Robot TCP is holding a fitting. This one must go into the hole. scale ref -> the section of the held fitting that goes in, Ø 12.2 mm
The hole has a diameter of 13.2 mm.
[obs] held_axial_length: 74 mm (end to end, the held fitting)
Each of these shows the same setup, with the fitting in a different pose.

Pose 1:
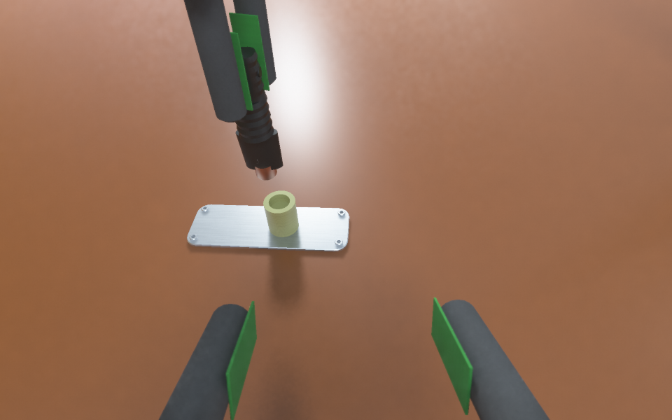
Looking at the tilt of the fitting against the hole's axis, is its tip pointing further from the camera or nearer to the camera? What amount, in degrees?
Further, 2°
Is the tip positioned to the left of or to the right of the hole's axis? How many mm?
Left, 4.0 mm
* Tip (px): (266, 173)
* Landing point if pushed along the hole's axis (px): (272, 202)

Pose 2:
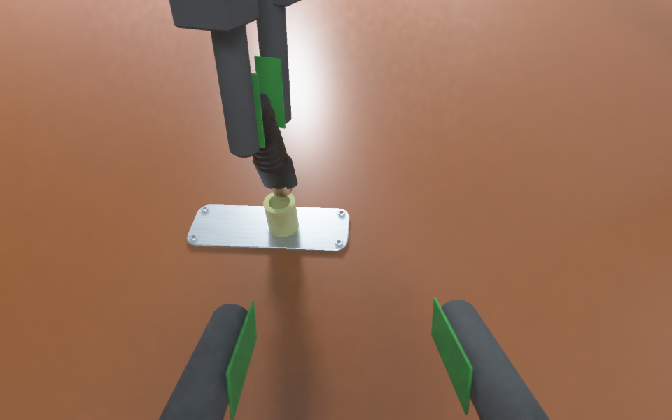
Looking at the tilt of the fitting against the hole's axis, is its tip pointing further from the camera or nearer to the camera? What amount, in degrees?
Further, 12°
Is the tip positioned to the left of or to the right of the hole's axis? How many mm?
Right, 3.5 mm
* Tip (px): (282, 189)
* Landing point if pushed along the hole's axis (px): (283, 195)
